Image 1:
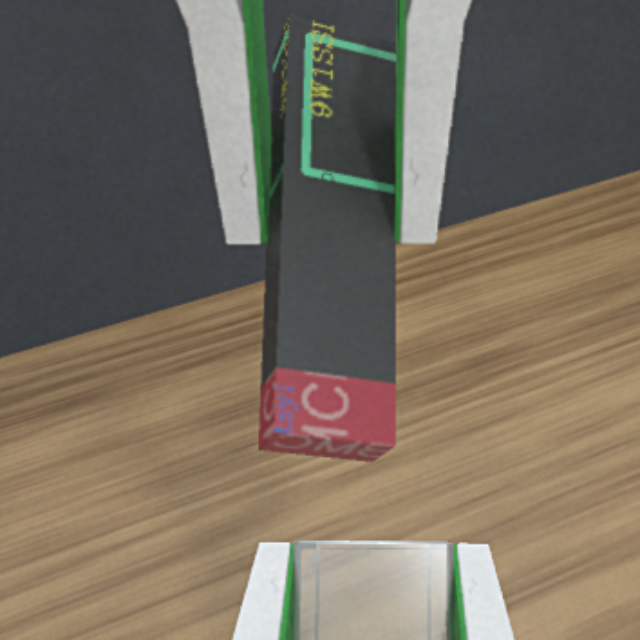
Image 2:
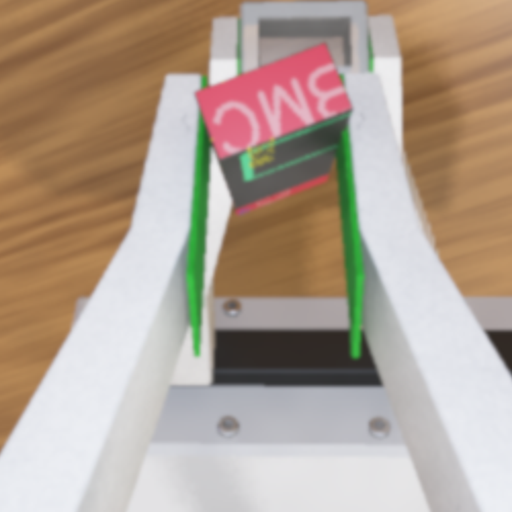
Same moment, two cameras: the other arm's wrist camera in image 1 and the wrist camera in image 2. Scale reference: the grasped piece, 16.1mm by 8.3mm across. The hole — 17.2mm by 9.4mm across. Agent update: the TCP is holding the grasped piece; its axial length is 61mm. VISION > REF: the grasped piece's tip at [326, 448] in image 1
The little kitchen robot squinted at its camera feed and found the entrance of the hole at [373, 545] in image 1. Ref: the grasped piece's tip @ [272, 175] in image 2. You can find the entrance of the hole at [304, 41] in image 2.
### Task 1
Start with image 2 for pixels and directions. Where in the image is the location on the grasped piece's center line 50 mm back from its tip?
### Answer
[273, 118]
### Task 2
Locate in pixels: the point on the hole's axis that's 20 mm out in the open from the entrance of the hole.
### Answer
[308, 20]
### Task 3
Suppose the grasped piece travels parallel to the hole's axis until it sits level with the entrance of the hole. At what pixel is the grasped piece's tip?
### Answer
[272, 178]
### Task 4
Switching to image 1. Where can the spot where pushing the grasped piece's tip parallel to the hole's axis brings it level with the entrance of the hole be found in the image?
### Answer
[325, 529]
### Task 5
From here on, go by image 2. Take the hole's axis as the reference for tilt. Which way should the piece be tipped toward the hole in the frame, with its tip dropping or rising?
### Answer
rising
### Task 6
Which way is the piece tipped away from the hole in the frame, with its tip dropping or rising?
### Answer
dropping
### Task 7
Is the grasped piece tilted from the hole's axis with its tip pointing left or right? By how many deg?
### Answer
0 degrees
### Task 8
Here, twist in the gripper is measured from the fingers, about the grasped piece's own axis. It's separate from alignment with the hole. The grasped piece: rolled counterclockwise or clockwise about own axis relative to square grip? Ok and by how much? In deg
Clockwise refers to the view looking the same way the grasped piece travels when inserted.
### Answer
Counterclockwise, 21 degrees
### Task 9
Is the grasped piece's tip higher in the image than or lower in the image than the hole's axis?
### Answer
Lower
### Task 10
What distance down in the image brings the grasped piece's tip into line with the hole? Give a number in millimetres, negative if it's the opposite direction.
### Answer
-24.8
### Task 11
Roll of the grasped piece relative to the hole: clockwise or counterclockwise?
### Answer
Counterclockwise
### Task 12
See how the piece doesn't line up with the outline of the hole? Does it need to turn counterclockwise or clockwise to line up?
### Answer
clockwise
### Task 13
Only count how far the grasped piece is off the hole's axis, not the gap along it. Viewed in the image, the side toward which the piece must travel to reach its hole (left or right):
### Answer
Right
